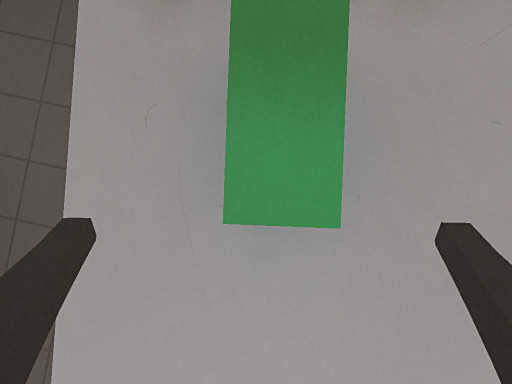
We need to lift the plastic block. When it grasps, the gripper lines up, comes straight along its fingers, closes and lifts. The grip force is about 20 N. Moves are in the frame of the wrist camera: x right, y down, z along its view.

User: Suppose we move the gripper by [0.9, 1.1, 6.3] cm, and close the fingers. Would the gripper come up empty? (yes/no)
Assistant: yes

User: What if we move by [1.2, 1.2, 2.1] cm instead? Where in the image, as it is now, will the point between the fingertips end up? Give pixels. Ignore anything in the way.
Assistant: [298, 258]

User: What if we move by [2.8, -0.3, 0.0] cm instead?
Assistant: [367, 217]
